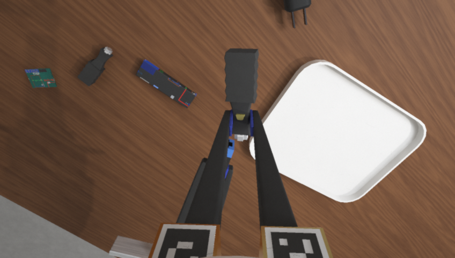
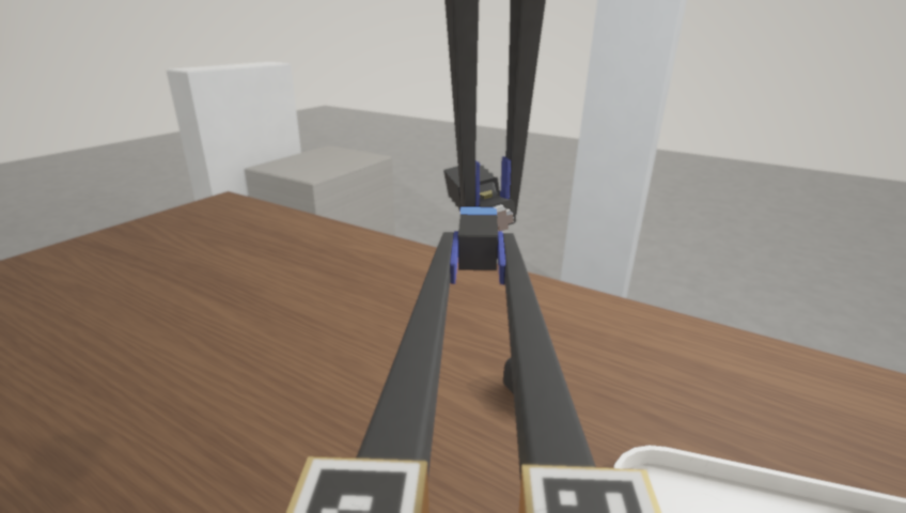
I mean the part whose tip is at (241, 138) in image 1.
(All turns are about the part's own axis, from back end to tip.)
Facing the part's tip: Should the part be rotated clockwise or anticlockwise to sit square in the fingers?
Clockwise
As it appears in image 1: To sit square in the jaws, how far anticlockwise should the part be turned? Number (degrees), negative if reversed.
+10
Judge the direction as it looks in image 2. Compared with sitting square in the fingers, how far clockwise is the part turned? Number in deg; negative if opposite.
-10
